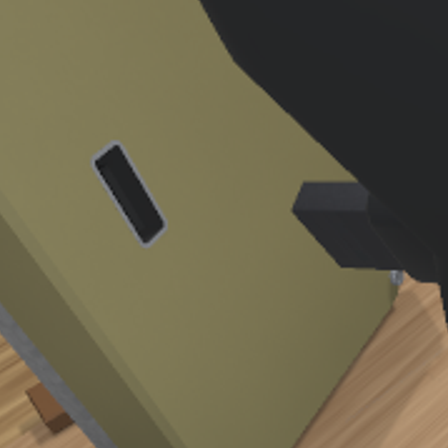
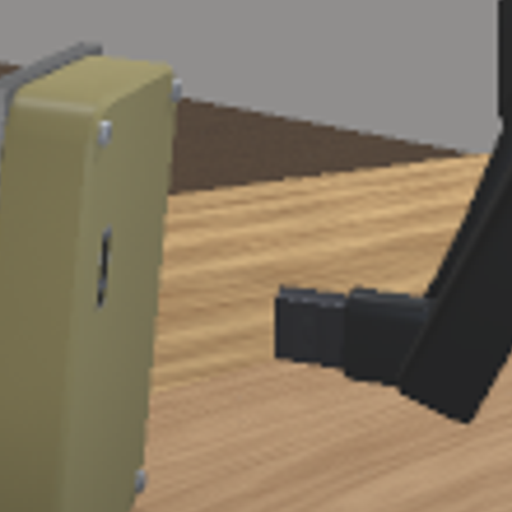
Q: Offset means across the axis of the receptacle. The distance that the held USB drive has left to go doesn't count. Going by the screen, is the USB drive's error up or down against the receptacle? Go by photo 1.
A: The error is down on the screen.
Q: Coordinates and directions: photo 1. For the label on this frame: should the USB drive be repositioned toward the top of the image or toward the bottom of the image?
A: Top
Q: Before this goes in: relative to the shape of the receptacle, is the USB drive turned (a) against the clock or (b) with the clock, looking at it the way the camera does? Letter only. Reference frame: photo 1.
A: a
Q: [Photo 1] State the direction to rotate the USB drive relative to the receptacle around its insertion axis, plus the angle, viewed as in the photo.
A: clockwise, 20.9°
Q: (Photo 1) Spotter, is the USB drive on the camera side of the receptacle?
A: No
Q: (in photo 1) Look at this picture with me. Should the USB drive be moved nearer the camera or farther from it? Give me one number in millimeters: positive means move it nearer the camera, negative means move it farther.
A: +2.6 mm
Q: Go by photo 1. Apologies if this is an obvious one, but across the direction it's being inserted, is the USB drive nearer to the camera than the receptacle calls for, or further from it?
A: further
